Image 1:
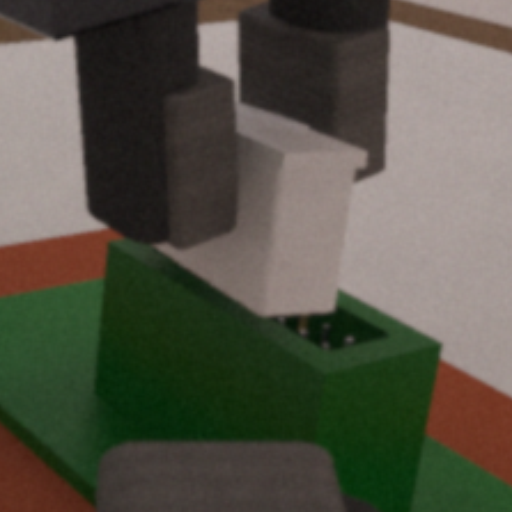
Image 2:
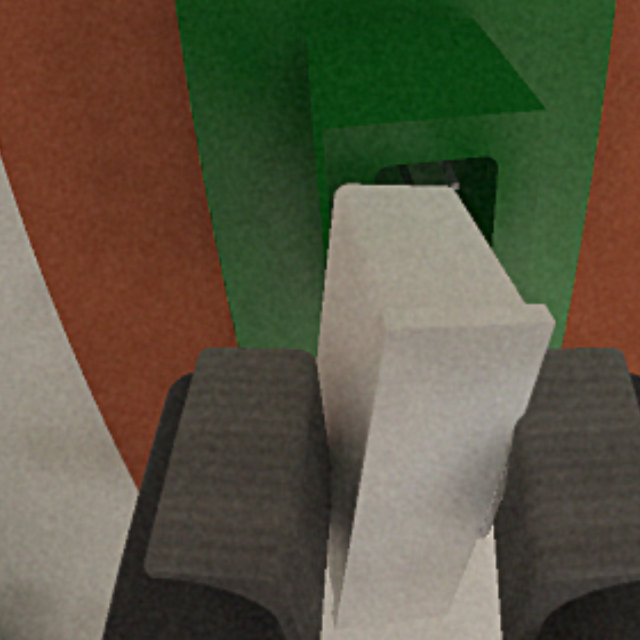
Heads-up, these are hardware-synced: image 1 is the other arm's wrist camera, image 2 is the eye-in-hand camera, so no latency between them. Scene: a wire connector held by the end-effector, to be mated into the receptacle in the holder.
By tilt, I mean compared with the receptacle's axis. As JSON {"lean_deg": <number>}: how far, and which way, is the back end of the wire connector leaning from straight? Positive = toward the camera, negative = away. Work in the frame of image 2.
{"lean_deg": 3}
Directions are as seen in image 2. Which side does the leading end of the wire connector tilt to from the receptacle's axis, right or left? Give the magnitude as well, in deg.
Left, 4 degrees
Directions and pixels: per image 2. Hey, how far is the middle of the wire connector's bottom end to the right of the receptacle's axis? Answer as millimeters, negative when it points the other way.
-7.1
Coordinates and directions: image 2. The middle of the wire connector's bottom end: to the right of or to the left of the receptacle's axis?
Left
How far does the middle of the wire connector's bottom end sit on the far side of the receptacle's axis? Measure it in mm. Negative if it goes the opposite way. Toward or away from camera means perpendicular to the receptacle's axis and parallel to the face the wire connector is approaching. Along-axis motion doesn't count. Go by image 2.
-1.6
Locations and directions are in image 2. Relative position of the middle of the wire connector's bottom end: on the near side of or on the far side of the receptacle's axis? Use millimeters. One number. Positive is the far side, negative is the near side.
-1.6
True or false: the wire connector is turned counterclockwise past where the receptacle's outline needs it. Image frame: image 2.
False
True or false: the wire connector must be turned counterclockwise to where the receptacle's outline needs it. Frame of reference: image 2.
True
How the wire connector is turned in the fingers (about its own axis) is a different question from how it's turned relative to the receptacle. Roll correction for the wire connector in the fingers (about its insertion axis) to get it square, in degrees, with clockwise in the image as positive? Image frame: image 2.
-9°
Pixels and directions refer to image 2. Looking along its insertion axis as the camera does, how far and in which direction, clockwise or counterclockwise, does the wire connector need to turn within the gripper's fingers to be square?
It needs to turn 9° counterclockwise in the fingers.
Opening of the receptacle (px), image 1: (263,288)
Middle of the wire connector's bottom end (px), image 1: (223,268)
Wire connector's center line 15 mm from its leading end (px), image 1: (237,159)
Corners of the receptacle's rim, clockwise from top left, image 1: (148,247), (210,236), (394,335), (327,352)
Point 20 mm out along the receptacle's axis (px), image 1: (282,150)
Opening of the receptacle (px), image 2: (434,313)
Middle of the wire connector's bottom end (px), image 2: (371,347)
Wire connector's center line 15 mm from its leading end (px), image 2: (407,460)
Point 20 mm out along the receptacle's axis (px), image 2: (482,466)
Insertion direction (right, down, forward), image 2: [-0.19, -0.58, 0.80]
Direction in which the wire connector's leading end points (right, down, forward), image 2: [-0.25, -0.51, 0.82]
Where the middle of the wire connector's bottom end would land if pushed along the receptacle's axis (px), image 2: (365,320)
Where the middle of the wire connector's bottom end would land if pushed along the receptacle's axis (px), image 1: (219,296)
